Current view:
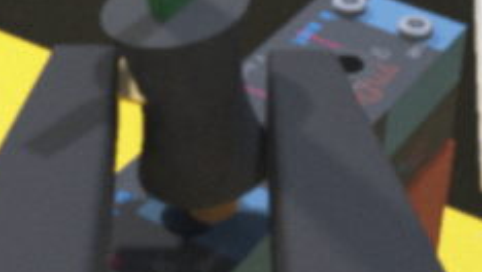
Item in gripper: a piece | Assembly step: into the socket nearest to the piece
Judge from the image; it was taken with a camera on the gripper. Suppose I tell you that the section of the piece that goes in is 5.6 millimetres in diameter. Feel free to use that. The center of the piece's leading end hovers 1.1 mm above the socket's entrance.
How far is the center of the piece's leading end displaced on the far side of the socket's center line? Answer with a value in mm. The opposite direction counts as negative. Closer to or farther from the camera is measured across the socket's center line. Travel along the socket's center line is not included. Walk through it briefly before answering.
Tip at (214,206), socket at (187,218)
Gap along the axis ≈ 1.1 mm
Pushed straight in, it lands at (214,213)
Its miss has a component of 5.3 px farther from the camera
Scale that way ≈ 5.86 px/mm
Offset = 5.3 / 5.86 = 0.9 mm
Answer: 0.9
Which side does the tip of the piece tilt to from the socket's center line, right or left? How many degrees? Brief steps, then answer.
Tip at (214,206)
20 mm back along its center line: (186,62)
If it were straight, that would be at (218,63)
The difference has a component of 32.7 px left
At about 9.33 px/mm, that's 32.7 / 9.33 = 3.5 mm
Its rear end leans asin(3.5 / 20) = 10° that way, so its tip points right
Answer: 10 degrees right
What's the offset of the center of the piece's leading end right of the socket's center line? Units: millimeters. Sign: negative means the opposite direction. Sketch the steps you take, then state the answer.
Tip at (214,206), socket at (187,218)
Gap along the axis ≈ 1.1 mm
Pushed straight in, it lands at (214,213)
Its miss has a component of 26.4 px right
Scale that way ≈ 8.72 px/mm
Offset = 26.4 / 8.72 = 3.0 mm
Answer: 3.0
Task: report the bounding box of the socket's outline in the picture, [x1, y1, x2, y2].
[162, 201, 213, 235]
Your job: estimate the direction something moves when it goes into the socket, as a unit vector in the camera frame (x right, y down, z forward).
[0.00, 0.85, 0.52]
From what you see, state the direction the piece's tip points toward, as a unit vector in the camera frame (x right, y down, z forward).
[0.17, 0.86, 0.49]
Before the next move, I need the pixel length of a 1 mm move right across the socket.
8.7
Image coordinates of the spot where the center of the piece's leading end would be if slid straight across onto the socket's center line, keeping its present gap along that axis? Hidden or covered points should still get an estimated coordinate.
(188,211)
